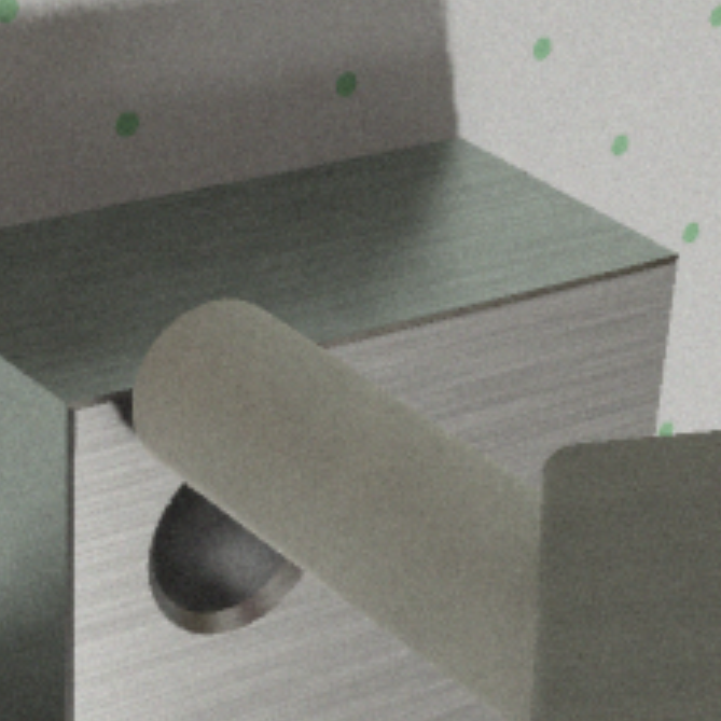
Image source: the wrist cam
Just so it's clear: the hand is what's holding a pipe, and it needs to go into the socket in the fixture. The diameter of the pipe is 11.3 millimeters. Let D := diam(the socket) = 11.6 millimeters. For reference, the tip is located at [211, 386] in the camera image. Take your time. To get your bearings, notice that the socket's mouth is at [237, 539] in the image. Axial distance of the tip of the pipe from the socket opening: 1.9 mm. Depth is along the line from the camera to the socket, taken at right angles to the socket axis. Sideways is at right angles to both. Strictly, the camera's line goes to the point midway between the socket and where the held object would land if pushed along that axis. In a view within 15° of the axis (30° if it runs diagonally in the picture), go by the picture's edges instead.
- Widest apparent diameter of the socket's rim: 178 px
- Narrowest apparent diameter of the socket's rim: 128 px

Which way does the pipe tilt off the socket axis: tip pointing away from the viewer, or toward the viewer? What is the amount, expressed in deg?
1.0° away
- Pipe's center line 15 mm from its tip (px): [356, 487]

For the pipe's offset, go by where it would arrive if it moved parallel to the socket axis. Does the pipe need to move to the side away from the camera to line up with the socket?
Yes
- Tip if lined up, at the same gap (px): [255, 552]
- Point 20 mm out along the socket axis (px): [429, 679]

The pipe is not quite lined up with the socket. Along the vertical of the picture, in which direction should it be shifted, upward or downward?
Downward
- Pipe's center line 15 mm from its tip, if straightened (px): [360, 487]
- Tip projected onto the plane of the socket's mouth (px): [193, 374]
